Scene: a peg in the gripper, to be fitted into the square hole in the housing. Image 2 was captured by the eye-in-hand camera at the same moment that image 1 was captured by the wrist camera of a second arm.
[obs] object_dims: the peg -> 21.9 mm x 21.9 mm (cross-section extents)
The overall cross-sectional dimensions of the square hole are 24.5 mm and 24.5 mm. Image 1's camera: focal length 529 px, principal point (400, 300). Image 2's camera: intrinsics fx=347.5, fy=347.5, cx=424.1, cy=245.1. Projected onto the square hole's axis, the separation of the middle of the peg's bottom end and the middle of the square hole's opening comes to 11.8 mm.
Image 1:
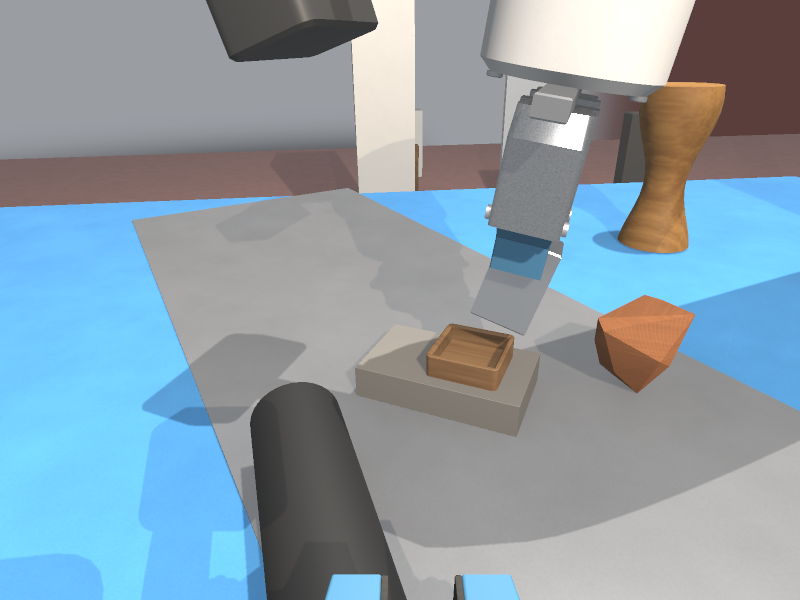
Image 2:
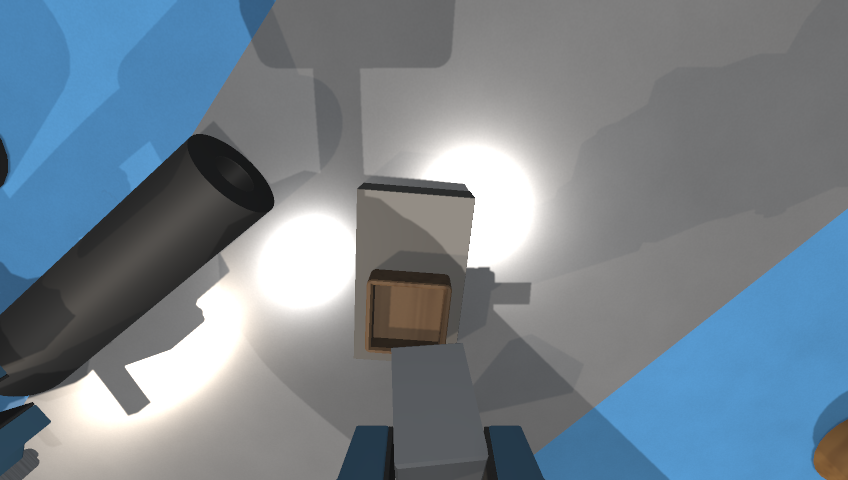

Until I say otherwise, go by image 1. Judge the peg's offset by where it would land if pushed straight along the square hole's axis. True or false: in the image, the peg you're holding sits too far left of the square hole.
False
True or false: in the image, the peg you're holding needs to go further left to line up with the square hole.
True
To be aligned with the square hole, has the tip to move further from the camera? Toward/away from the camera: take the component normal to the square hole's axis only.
No
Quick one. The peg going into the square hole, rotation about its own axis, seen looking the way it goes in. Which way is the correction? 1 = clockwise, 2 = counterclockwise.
1
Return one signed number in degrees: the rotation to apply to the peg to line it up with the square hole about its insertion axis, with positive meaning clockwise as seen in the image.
5
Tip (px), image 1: (500, 314)
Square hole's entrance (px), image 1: (471, 344)
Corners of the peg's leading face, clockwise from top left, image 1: (481, 295), (527, 315), (522, 335), (471, 313)
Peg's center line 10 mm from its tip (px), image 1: (510, 292)
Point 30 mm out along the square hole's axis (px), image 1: (475, 275)
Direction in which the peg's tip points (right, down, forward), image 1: [-0.30, 0.86, 0.42]
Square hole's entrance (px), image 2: (407, 320)
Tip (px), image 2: (426, 365)
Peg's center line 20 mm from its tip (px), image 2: (433, 427)
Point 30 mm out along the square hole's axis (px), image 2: (401, 379)
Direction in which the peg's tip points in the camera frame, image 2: [-0.10, -0.58, 0.81]
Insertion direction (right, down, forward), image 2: [0.00, -0.32, 0.95]
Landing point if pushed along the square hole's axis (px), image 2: (426, 344)
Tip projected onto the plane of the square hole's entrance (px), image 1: (498, 340)
